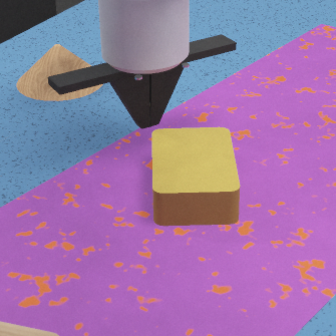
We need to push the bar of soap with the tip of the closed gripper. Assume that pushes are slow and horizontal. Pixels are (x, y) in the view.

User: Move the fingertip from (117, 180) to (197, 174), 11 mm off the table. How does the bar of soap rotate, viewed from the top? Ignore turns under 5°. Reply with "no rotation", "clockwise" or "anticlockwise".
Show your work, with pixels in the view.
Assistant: In the view, it goes mostly right.
The center of mass is at (193, 173).
The push's line passes through the center of mass.
Pushing right, through the center of mass, slides it with almost no turn.
Answer: no rotation
